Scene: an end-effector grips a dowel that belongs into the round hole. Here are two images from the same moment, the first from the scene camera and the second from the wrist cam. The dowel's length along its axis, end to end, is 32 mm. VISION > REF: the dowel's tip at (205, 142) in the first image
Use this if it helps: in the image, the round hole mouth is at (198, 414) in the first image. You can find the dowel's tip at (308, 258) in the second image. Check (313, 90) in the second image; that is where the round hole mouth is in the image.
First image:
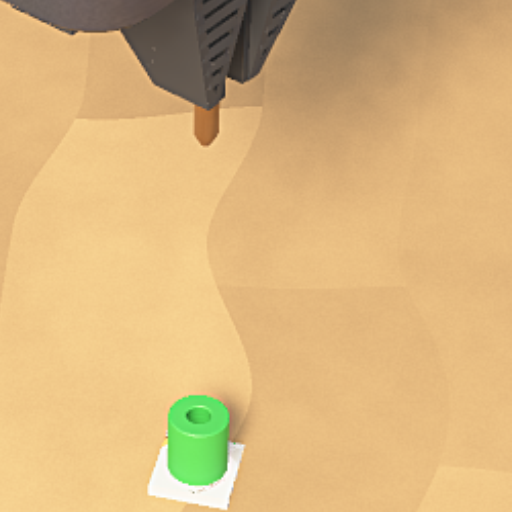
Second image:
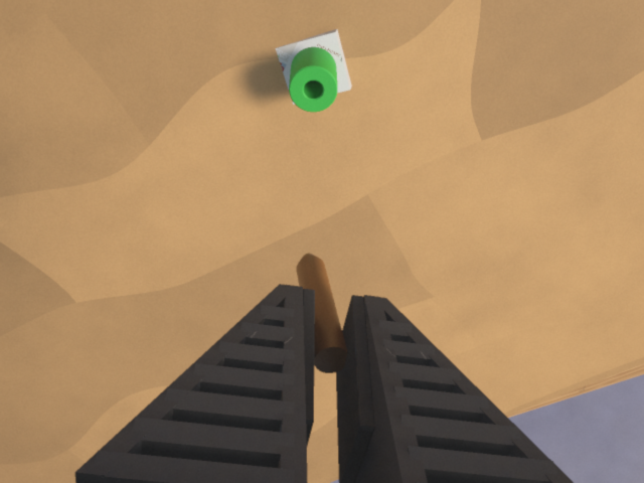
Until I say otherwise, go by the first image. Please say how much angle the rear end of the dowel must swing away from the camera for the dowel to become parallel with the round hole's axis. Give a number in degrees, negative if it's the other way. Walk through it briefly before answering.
Tip at (205, 142)
10 mm back along its center line: (206, 113)
If it were straight, that would be at (206, 108)
The difference has a component of 3.9 px closer to the camera
At about 2.48 px/mm, that's 3.9 / 2.48 = 1.6 mm
Its rear end leans asin(1.6 / 10) = 9° that way, so its tip points farther from the camera
Final answer: +9
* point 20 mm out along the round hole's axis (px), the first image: (200, 356)
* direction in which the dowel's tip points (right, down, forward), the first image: [0.02, 0.74, 0.67]
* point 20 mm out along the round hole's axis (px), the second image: (312, 117)
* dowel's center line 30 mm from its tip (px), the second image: (330, 353)
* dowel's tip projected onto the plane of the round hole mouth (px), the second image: (312, 92)
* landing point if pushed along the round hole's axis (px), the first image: (197, 412)
